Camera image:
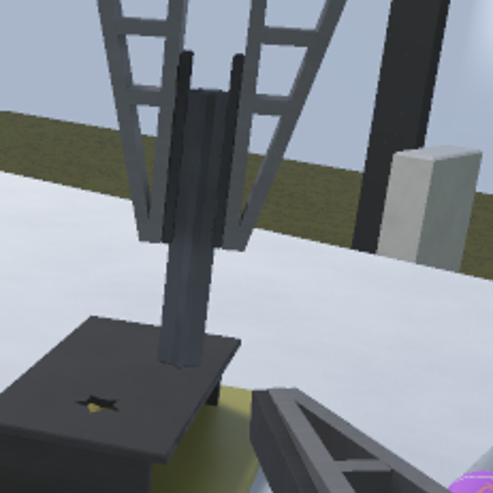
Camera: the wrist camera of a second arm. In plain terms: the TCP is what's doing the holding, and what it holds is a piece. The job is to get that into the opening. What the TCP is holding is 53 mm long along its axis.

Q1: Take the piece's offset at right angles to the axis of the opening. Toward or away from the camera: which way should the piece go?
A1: Away from the camera

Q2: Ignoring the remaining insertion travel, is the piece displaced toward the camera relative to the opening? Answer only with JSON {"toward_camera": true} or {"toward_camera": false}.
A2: {"toward_camera": true}

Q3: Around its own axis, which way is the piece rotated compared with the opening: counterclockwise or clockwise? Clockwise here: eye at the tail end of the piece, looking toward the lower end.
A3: counterclockwise

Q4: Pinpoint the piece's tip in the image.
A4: [179, 363]

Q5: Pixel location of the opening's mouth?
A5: [98, 404]

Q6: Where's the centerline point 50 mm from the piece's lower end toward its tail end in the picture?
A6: [206, 108]

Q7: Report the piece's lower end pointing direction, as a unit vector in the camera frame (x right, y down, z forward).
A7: [-0.06, 0.93, 0.36]

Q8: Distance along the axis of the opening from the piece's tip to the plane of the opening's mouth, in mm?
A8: 11.6 mm

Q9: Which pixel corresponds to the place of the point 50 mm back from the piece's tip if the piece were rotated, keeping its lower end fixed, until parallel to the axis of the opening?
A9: [206, 108]

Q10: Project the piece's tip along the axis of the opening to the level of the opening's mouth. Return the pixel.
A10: [173, 416]
